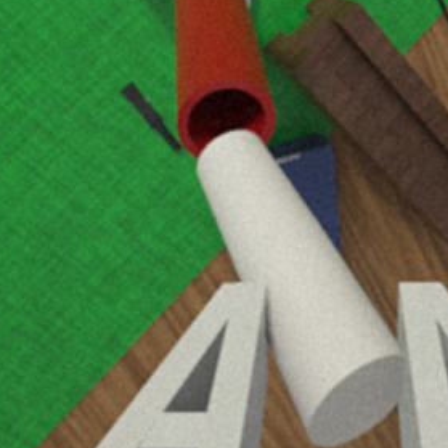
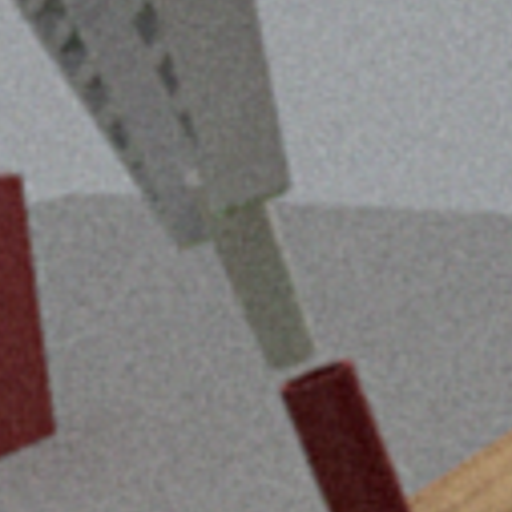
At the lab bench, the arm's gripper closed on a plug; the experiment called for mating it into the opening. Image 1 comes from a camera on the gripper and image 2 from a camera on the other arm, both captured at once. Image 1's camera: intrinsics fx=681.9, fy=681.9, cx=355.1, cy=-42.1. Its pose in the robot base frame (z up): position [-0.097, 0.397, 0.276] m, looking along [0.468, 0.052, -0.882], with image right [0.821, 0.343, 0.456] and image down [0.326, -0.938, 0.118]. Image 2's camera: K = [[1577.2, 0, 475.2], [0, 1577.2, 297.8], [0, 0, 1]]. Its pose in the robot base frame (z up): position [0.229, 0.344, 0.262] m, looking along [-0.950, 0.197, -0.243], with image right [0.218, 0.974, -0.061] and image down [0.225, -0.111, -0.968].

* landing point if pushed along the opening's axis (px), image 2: (302, 381)
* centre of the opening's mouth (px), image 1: (227, 122)

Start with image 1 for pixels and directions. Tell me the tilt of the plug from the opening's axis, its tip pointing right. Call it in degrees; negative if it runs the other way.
-15

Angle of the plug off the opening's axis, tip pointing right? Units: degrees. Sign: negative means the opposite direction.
-15

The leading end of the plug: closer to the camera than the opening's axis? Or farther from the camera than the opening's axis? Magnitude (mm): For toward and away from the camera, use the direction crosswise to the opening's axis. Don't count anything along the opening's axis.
farther, 2.9 mm

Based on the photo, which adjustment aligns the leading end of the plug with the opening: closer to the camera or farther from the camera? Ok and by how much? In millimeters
closer, 2.9 mm
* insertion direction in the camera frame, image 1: [-0.25, -0.33, 0.91]
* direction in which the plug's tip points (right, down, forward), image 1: [-0.49, -0.41, 0.77]
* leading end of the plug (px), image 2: (291, 354)
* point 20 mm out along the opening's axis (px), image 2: (275, 276)

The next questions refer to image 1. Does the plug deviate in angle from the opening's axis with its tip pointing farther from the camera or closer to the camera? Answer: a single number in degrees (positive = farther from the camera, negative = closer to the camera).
-8
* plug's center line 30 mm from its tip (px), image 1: (322, 327)
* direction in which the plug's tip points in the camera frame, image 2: [0.27, 0.85, 0.45]
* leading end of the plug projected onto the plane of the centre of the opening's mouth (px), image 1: (227, 138)
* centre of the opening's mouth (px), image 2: (314, 374)
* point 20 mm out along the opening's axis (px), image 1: (238, 208)
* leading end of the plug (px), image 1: (230, 159)
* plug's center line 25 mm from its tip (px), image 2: (246, 238)
